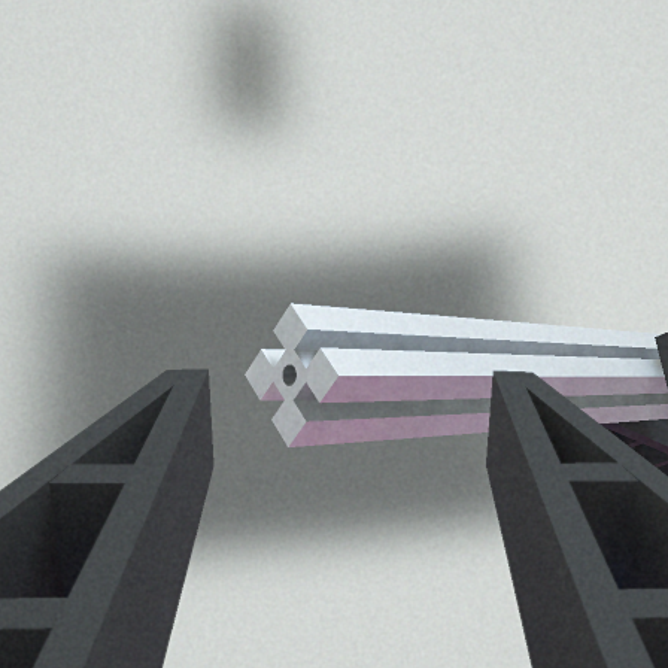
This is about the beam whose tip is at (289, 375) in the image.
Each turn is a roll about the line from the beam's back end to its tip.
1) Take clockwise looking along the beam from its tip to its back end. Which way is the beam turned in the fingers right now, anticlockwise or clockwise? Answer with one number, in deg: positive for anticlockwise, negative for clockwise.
24.4
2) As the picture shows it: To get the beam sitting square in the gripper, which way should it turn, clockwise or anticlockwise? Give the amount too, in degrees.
24.4 degrees clockwise
